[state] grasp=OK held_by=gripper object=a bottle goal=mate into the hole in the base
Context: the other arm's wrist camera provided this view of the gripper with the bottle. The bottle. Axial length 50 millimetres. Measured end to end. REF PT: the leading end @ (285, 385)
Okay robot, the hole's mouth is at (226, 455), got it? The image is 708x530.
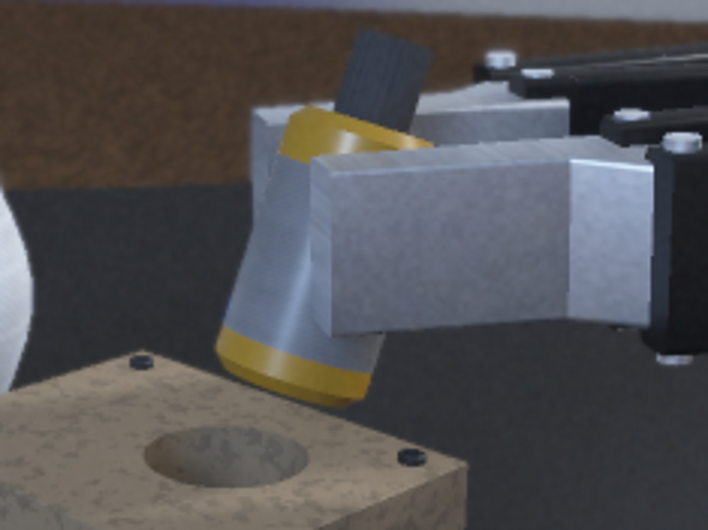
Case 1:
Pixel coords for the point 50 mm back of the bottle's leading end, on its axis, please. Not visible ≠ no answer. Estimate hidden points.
(396, 41)

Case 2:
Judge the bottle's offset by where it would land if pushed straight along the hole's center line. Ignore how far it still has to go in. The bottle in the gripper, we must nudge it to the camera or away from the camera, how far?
To the camera, 3.5 mm.

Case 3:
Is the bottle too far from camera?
Yes

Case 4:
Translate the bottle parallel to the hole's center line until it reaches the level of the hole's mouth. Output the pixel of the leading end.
(283, 447)

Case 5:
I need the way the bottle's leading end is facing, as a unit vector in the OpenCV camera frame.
[-0.30, 0.95, 0.08]

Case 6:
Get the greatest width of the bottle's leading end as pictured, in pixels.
128 px

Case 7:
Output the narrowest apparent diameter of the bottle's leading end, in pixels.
17 px

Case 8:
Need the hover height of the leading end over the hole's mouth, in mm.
9.2 mm

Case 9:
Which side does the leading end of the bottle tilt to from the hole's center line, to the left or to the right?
left

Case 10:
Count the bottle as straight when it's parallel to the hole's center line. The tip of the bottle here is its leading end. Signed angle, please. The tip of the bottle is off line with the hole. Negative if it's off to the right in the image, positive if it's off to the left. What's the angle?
16°

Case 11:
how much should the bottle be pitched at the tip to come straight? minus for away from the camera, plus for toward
-12°

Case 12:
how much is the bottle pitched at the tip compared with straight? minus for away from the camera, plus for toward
+12°

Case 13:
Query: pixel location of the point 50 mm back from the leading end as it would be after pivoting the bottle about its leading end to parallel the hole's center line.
(294, 29)

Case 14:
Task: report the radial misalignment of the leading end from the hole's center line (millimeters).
8.7 mm
